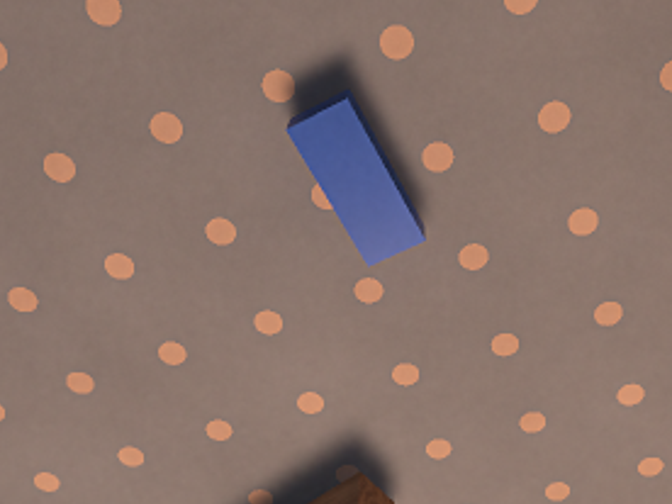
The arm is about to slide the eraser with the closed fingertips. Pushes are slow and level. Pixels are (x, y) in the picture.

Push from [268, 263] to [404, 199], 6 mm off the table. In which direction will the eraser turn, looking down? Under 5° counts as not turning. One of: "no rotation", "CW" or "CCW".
CCW
